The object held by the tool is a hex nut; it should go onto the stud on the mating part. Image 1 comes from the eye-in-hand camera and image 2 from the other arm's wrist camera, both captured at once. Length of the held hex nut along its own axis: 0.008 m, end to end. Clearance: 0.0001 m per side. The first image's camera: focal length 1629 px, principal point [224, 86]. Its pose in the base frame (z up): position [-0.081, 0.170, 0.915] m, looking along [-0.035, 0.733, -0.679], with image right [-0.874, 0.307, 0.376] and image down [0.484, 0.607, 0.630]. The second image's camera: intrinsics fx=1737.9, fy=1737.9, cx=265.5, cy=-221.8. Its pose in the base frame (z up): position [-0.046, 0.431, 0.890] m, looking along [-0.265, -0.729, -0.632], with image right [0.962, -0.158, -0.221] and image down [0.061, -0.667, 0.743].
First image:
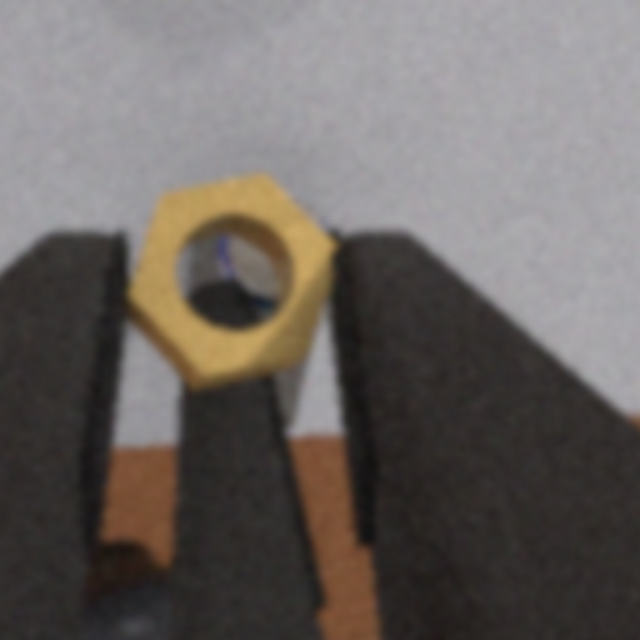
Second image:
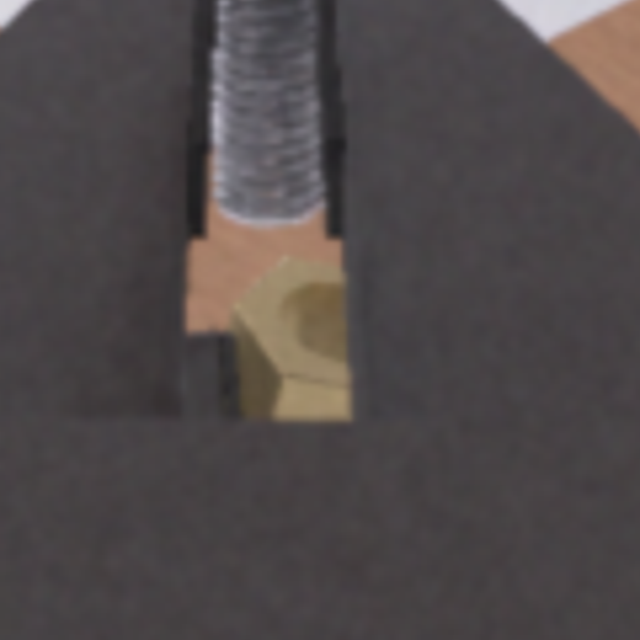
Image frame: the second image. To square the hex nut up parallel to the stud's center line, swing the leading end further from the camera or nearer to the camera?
Further
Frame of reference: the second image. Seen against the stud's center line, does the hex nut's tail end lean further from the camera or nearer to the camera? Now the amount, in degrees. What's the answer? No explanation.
Further, 8.6 degrees
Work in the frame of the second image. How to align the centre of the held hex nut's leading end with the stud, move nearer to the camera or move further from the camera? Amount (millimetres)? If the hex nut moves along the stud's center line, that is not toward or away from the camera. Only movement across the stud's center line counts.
Further, 3.1 mm
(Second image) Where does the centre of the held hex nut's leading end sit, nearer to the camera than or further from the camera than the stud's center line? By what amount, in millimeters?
Nearer, 3.1 mm
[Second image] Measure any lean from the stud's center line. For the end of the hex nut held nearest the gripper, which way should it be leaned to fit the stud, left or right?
right
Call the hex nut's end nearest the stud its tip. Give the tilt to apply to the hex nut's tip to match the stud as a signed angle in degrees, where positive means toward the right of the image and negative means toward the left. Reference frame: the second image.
-12.4°
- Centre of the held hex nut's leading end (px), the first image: [221, 291]
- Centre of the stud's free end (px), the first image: [277, 245]
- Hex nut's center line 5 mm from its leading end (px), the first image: [229, 280]
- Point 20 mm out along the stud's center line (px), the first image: [277, 238]
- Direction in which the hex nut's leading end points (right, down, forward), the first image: [-0.14, 0.32, 0.94]
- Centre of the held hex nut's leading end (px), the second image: [337, 321]
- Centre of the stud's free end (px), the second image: [270, 202]
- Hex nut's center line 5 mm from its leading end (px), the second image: [324, 366]
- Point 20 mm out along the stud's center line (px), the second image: [269, 405]
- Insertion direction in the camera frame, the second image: [0.00, -0.97, -0.23]
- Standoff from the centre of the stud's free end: 9.7 mm
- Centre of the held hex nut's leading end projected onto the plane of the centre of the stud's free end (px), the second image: [338, 219]
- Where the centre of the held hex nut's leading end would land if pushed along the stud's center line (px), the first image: [225, 292]
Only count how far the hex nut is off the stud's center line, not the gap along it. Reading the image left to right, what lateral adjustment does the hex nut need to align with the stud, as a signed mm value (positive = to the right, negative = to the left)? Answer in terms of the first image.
+5.0 mm
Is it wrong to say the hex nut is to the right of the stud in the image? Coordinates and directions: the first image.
Yes
